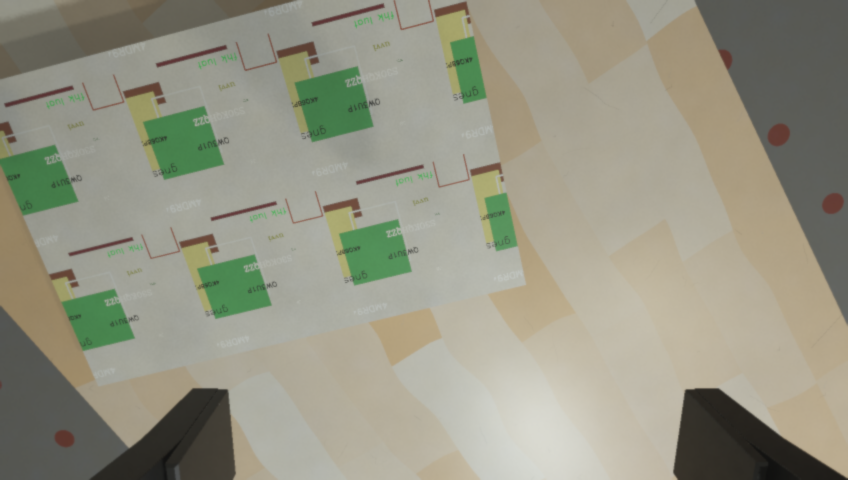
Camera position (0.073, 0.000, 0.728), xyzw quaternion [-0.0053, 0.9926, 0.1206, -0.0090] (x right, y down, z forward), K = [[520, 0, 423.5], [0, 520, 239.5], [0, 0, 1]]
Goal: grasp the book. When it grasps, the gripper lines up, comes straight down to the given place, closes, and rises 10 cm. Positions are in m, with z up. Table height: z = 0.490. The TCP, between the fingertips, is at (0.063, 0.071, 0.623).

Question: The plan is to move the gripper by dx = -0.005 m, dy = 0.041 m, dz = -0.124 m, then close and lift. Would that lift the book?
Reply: No.

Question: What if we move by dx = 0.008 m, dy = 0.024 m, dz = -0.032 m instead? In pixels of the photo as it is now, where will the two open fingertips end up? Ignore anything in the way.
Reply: (248, 440) and (588, 439)

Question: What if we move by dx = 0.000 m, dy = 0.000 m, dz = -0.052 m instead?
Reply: (287, 336) and (600, 337)

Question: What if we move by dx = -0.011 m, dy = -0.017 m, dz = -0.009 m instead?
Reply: (289, 345) and (714, 346)

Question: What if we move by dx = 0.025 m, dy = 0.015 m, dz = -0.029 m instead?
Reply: (183, 418) and (536, 417)

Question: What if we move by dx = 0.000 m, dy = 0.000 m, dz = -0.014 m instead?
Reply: (251, 399) and (651, 398)

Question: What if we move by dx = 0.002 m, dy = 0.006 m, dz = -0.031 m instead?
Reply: (262, 385) and (615, 385)

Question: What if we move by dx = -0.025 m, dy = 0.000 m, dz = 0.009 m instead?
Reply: (338, 457) and (813, 456)
